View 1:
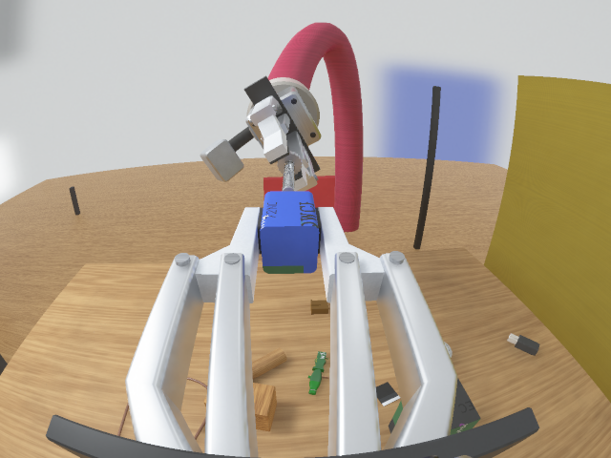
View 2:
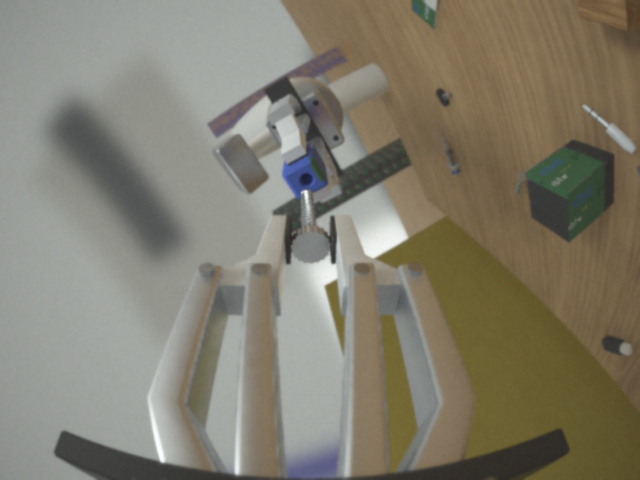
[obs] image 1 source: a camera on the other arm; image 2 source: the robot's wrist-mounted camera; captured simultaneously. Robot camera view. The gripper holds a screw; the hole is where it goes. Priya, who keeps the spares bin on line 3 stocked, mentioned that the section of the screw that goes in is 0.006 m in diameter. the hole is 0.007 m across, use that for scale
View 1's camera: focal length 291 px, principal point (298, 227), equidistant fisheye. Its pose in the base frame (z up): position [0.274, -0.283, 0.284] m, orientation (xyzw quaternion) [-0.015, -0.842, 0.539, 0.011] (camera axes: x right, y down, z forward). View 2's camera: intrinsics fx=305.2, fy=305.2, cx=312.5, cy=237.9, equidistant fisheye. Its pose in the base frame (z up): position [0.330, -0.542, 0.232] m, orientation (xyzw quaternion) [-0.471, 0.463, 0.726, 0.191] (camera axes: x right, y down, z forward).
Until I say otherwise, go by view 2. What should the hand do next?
It's lined up and straight, so slide it straight in.
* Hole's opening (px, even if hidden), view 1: (289, 212)
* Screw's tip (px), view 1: (288, 192)
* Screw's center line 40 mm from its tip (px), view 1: (289, 162)
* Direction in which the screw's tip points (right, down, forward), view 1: [0.01, 0.54, -0.84]
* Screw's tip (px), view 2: (307, 194)
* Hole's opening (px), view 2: (306, 180)
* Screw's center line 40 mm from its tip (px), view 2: (310, 246)
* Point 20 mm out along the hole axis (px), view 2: (307, 197)
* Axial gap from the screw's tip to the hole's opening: 18.4 mm
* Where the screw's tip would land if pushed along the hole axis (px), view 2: (306, 179)
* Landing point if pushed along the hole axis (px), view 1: (288, 212)

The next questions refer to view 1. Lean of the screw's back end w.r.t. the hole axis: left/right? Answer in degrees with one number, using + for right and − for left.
1.5
